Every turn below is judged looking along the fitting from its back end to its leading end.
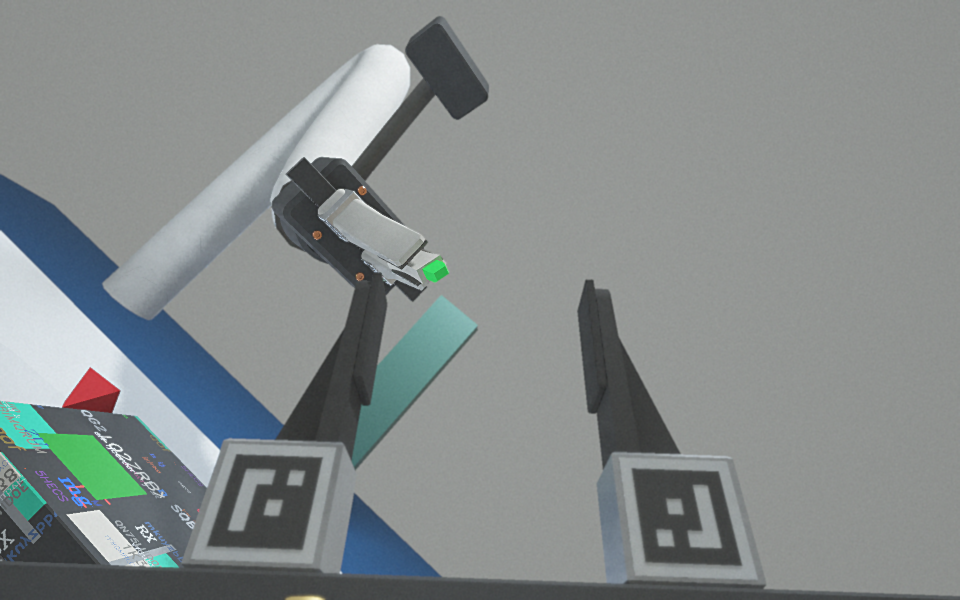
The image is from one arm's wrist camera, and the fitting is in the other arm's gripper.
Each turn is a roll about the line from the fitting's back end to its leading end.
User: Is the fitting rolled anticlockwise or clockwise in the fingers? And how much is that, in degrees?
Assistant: 15.7 deg anticlockwise

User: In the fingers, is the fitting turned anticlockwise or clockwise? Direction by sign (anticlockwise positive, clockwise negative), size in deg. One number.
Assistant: +15.7
